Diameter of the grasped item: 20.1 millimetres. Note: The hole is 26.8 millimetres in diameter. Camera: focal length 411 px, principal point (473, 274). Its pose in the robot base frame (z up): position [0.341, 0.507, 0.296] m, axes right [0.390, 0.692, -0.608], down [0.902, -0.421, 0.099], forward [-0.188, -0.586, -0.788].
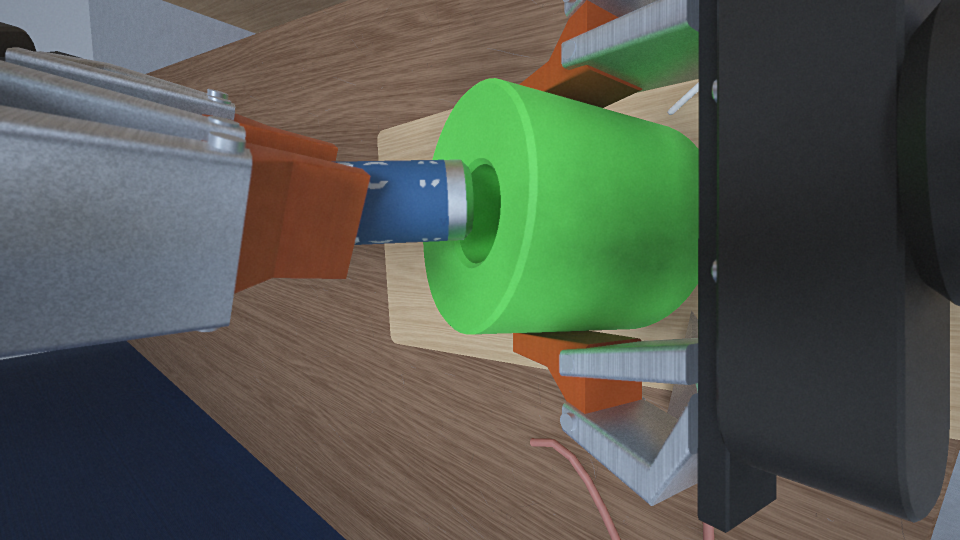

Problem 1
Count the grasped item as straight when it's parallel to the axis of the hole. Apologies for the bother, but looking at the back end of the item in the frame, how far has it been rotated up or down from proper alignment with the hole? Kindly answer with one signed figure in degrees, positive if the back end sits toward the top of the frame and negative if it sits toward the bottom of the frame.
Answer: -9°
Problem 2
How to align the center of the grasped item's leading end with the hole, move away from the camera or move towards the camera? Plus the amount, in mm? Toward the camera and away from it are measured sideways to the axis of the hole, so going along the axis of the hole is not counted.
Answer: away, 4.9 mm
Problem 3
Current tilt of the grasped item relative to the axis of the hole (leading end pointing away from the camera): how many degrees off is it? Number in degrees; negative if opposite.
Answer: -17
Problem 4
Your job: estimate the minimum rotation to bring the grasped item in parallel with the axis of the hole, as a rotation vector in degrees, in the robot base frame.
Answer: [-18, 4, -5]
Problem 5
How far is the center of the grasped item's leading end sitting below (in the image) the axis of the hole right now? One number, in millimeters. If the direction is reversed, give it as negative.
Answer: -3.4
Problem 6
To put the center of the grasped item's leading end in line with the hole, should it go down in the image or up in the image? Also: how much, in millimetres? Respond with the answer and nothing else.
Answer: down, 3.4 mm
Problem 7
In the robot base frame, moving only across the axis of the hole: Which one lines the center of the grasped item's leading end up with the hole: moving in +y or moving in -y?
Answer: -y
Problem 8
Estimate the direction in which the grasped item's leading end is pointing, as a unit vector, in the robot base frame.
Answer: [0.31, 0.63, -0.71]
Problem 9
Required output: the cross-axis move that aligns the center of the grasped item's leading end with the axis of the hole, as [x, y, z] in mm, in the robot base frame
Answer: [0.2, -5.6, -2.1]
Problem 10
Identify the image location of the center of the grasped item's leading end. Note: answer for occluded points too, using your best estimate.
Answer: (469, 200)
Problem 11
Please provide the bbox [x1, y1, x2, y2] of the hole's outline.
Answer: [454, 163, 497, 263]
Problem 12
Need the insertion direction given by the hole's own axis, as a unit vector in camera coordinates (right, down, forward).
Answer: [0.90, 0.03, 0.44]
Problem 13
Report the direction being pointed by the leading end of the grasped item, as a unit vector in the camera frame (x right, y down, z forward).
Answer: [0.99, -0.06, 0.13]
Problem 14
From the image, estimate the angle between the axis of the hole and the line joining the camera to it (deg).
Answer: 64°
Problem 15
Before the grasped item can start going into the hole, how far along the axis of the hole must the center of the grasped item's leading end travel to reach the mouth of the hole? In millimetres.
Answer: 4.0 mm
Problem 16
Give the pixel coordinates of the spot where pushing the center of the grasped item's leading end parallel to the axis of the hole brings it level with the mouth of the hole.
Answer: (483, 201)
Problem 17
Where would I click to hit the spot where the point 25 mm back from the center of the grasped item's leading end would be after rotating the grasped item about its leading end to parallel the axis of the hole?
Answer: (370, 187)
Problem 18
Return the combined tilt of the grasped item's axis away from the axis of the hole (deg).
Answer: 19°
